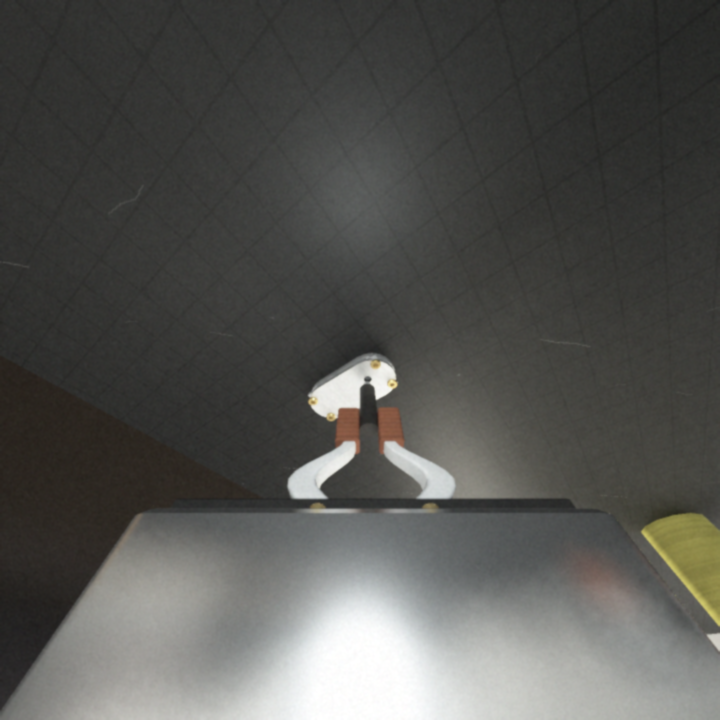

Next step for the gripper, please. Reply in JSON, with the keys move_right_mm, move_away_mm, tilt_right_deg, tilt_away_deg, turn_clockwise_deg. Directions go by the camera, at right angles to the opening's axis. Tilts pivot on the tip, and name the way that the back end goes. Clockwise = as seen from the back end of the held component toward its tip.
{"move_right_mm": 0.6, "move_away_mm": -1.7, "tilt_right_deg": 0, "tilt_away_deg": 0, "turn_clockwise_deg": 0}
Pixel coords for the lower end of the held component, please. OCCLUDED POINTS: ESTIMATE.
(367, 384)
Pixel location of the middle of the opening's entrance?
(367, 379)
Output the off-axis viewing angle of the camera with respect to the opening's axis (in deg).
38°
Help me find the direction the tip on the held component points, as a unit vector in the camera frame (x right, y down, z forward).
[-0.01, -0.56, 0.83]
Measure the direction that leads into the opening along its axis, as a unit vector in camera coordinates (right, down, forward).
[0.00, -0.56, 0.83]
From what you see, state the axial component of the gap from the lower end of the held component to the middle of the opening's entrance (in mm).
2.4 mm
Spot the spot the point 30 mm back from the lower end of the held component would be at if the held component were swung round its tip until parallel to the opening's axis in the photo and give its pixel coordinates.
(368, 424)
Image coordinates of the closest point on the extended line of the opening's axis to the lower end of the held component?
(367, 381)
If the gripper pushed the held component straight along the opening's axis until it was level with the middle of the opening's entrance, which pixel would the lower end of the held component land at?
(366, 381)
